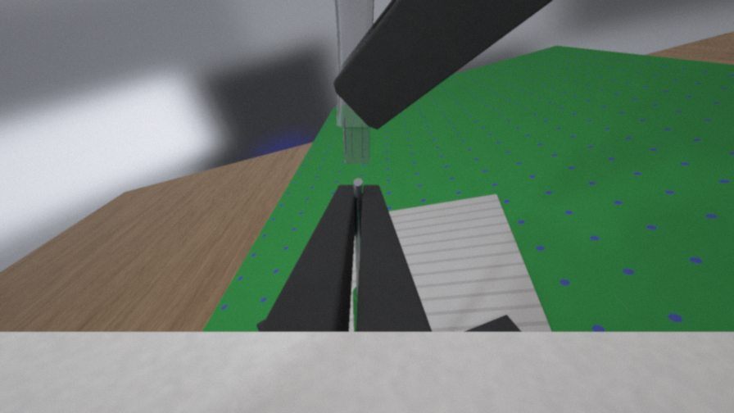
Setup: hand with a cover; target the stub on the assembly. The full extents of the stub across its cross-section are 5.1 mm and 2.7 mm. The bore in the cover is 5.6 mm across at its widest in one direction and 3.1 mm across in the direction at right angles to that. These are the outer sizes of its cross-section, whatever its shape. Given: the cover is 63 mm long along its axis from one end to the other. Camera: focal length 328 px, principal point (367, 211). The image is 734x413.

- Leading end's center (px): (357, 157)
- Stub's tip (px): (358, 182)
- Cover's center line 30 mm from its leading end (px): (355, 41)
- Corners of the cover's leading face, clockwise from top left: (346, 151), (369, 151), (369, 164), (344, 164)
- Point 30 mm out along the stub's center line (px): (356, 76)
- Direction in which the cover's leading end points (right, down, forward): [0.00, 0.85, 0.53]
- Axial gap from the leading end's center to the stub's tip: 7.9 mm
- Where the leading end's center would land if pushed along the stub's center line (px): (358, 182)
